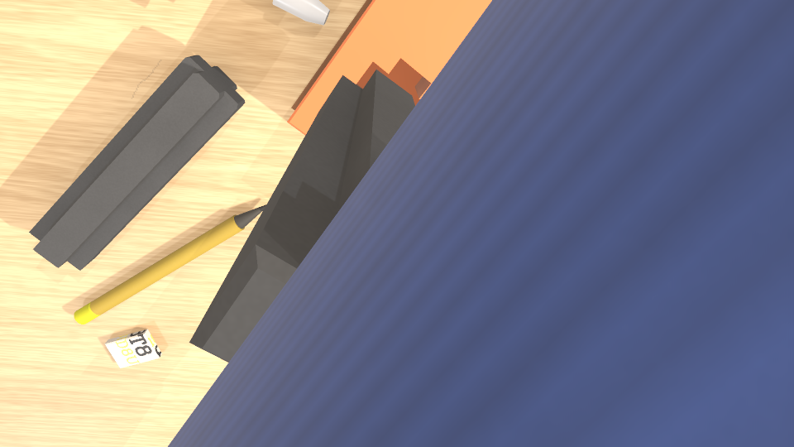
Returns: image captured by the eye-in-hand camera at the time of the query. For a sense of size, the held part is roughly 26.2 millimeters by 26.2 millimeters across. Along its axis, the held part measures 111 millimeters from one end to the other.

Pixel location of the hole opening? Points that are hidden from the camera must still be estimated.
x=391, y=102
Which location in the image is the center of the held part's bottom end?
x=368, y=118
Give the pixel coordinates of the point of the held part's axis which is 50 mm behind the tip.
x=362, y=171
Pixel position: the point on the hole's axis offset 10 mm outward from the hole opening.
x=392, y=107
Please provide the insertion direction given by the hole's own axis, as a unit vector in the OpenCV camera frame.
[-0.02, -0.39, 0.92]
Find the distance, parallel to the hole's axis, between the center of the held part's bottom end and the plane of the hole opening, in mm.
Can't tell exactly when looking along the axis: roughly 27 to 47 mm. A look from the side would help.
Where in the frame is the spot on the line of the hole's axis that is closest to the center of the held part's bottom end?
x=393, y=121
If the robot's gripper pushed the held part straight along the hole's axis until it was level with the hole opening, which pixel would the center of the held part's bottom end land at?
x=371, y=100
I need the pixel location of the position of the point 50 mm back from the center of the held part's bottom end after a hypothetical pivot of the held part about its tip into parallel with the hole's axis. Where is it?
x=360, y=168
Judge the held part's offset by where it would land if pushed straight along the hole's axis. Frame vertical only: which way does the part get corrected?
Toward the bottom
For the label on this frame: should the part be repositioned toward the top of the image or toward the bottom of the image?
Bottom
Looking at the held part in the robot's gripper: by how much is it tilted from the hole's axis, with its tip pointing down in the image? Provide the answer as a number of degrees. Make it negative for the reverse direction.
-1
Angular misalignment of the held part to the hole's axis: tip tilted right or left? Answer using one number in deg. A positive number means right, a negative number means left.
-1
